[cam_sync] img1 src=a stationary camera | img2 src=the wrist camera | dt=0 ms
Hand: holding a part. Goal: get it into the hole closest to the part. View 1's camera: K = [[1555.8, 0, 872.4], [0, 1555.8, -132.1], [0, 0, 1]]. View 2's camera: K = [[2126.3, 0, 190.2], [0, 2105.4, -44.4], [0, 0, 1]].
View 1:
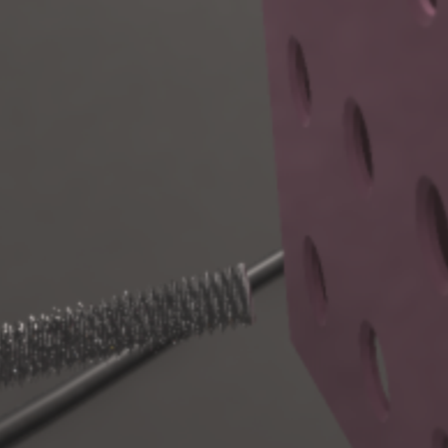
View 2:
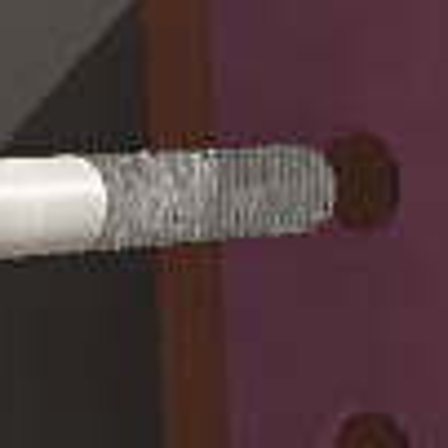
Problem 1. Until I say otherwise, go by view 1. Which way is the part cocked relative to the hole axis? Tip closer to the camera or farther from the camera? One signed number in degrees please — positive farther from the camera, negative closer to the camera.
-4
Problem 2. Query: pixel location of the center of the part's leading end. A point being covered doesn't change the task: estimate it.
(248, 293)
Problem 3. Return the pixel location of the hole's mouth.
(314, 280)
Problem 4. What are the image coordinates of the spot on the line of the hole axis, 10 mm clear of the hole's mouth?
(231, 301)
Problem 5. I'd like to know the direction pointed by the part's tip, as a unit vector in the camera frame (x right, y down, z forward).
[0.87, -0.15, 0.48]
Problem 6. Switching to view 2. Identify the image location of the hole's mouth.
(351, 182)
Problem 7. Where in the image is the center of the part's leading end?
(304, 188)
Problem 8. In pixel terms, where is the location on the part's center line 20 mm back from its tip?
(150, 198)
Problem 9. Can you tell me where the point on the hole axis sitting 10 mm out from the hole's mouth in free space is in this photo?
(286, 192)
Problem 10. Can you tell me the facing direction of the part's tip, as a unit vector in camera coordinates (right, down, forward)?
[0.69, 0.04, 0.73]
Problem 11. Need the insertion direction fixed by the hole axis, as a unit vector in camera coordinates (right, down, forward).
[0.65, -0.01, 0.76]
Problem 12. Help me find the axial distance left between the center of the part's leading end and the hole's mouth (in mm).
7.9
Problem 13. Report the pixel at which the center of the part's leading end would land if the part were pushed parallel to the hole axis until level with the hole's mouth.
(355, 180)
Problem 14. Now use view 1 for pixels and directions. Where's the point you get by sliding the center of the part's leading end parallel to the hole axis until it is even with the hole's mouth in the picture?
(314, 277)
